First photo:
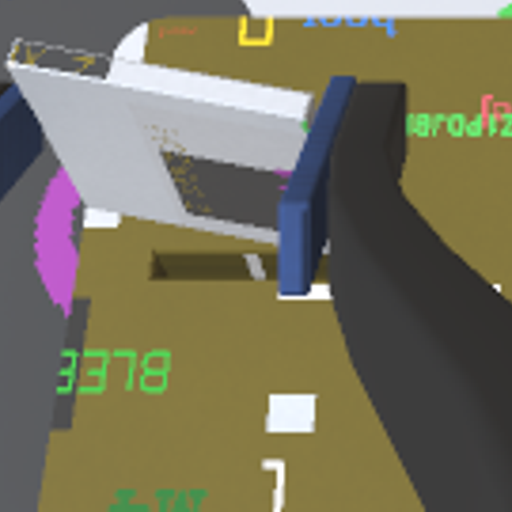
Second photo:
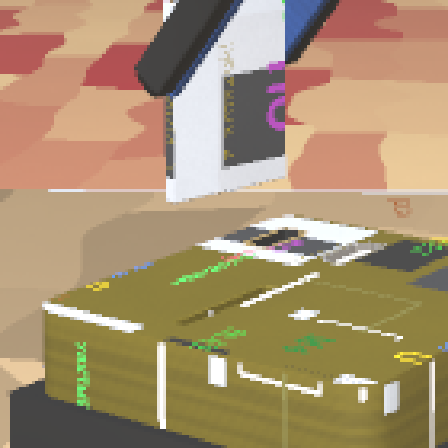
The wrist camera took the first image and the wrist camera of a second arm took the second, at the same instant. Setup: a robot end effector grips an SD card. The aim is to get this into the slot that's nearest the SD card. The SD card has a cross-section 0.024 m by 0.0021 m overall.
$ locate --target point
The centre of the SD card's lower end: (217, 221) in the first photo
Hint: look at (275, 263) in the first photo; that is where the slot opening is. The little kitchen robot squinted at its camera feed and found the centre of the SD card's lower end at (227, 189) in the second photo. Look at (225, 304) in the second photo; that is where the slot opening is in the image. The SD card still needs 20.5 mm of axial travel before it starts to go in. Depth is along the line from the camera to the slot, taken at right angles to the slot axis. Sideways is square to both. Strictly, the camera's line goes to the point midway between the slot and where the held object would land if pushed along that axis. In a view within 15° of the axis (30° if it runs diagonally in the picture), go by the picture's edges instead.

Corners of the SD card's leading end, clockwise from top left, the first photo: (94, 185), (348, 234), (342, 257), (87, 208)
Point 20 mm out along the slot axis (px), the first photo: (249, 193)
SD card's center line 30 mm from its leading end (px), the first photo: (162, 88)
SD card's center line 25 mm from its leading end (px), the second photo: (225, 37)
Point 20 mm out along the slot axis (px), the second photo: (224, 186)
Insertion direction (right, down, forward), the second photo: [0.01, 0.99, 0.13]
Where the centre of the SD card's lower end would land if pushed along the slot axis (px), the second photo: (229, 311)
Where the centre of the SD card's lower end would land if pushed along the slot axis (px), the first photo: (246, 291)

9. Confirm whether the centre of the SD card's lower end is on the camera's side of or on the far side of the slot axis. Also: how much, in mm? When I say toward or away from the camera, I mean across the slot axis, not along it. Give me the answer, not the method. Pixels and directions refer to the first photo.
Camera's side, 1.3 mm

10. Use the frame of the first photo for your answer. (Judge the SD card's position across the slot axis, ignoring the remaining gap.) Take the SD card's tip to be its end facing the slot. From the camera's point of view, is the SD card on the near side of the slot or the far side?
The near side.

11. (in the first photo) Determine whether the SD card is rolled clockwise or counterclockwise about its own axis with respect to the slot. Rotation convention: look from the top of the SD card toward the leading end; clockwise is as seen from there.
Clockwise

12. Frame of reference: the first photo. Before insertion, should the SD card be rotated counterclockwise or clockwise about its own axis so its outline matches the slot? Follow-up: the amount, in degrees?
Counterclockwise, 11°

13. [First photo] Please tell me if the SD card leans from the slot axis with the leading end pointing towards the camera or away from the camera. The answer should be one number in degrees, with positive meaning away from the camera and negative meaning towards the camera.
0

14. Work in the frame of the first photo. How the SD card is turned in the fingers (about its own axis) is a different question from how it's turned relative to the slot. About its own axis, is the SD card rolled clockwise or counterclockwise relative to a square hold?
Clockwise

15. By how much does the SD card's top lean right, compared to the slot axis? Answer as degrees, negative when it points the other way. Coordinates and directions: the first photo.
0
